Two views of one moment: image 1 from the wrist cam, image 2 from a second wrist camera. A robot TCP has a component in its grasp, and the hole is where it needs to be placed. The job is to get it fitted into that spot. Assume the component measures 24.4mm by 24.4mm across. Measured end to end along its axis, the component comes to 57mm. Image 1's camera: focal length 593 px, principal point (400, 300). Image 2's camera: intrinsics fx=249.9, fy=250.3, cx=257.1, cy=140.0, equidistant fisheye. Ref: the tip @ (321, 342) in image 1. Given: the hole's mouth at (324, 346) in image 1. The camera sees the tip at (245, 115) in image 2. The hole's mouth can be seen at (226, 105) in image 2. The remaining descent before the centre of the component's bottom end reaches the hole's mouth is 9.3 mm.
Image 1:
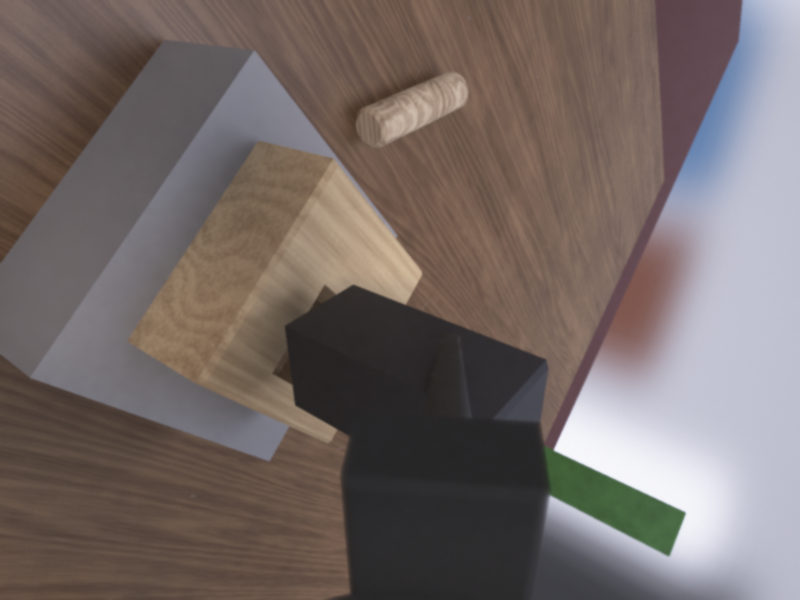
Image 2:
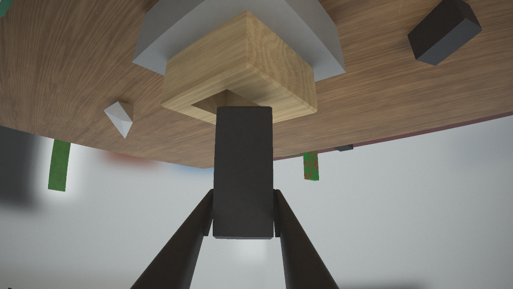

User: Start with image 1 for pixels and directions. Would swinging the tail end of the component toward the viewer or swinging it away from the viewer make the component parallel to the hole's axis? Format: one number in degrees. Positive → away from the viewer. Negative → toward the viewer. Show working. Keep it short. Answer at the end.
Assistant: Tip at (321, 342)
30 mm back along its center line: (414, 387)
If it were straight, that would be at (414, 386)
The difference has a component of 0.8 px away from the viewer
At about 2.0 px/mm, that's 0.8 / 2.0 = 0.4 mm
Its tail end leans asin(0.4 / 30) = 1° that way, so its tip points toward the viewer
Final answer: -1
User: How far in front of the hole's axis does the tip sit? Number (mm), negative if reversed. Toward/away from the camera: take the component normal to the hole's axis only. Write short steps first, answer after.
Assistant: Image 1: tip at (321, 342), hole at (324, 346)
Image 2: tip at (245, 115), hole at (226, 105)
Let g be the gap along the axis, d the offset away from image 1's camera, and s the offset downward in image 1
s ≈ -0.6 mm
In image 1 it looks -1.3 mm out along the axis: 0.8 g + 0.6 d = -1.3
In image 2 it looks 9.3 mm across the axis (right is positive): -0.62 d - 0.79 s = 9.3
Solving: g = 9.1 mm, d = -14.2 mm
Final answer: 14.2
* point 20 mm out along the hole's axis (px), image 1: (378, 371)
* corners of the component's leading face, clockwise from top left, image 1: (285, 326), (347, 288), (351, 356), (294, 397)
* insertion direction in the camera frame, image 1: [-0.79, -0.30, 0.53]
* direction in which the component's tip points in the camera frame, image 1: [-0.80, -0.31, 0.52]
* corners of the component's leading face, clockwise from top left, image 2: (220, 106), (269, 106), (267, 122), (225, 122)
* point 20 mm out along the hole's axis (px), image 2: (225, 141)
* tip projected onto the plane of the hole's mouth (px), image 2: (245, 97)
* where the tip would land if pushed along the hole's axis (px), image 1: (296, 330)
